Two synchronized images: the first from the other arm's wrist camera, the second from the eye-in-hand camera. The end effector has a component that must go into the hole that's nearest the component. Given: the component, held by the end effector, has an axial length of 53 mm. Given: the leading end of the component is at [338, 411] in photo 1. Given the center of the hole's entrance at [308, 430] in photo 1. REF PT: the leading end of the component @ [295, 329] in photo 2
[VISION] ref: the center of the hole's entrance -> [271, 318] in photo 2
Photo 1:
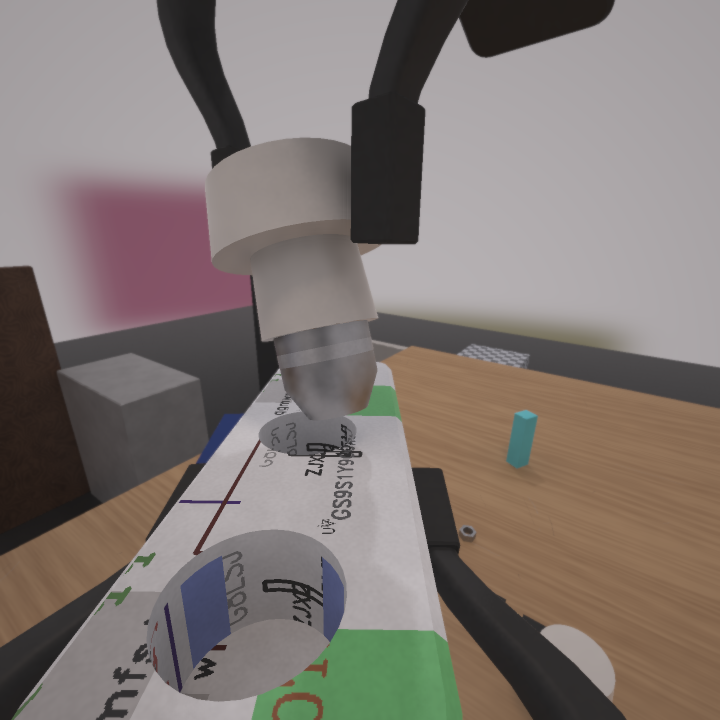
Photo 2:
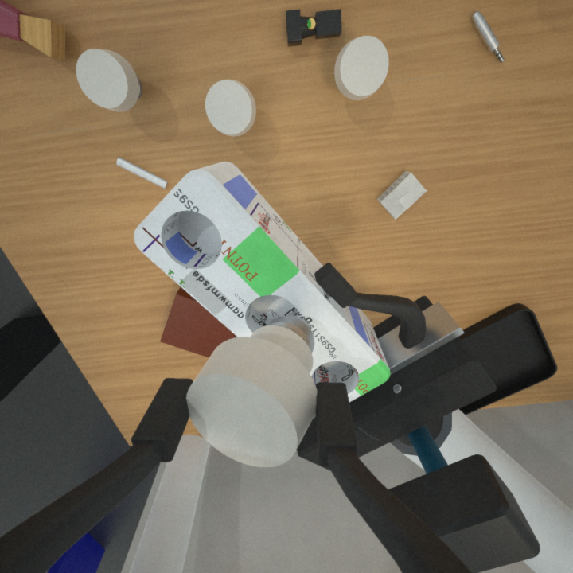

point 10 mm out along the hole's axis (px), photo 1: [307, 394]
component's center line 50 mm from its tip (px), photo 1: [292, 195]
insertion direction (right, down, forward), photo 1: [-0.02, 0.96, 0.29]
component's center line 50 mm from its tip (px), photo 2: [243, 416]
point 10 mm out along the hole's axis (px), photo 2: [270, 330]
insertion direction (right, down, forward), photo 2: [0.02, -0.45, 0.89]
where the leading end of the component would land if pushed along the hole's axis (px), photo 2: [295, 319]
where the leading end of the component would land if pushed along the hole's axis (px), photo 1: [338, 444]
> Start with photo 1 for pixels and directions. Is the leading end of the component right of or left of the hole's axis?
right
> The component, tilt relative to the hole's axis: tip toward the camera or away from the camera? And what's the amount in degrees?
toward, 13.8°
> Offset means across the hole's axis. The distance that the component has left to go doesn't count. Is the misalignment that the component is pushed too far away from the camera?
No
